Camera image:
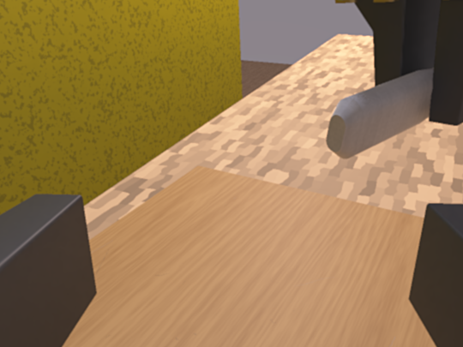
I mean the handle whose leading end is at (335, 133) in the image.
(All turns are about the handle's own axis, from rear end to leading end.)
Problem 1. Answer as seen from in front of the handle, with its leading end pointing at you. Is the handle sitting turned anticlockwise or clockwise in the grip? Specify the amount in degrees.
clockwise, 15.8°
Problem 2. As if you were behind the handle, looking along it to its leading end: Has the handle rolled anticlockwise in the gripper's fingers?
yes
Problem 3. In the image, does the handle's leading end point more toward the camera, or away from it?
toward
